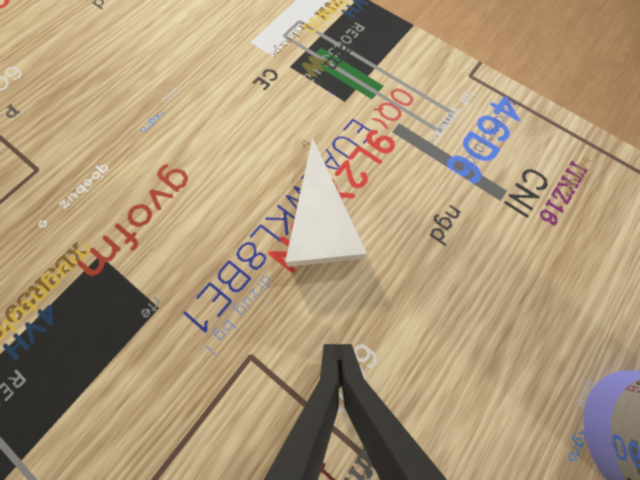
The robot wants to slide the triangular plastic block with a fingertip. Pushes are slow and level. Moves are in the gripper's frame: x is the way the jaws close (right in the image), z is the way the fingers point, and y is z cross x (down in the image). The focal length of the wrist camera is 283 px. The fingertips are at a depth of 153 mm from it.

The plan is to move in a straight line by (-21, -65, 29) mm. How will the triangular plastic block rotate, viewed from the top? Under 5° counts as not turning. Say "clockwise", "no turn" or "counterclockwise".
clockwise

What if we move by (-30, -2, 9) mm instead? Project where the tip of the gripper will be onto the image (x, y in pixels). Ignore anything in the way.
(284, 344)

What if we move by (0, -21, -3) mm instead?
(339, 322)

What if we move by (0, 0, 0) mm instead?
(337, 357)

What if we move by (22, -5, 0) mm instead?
(379, 348)
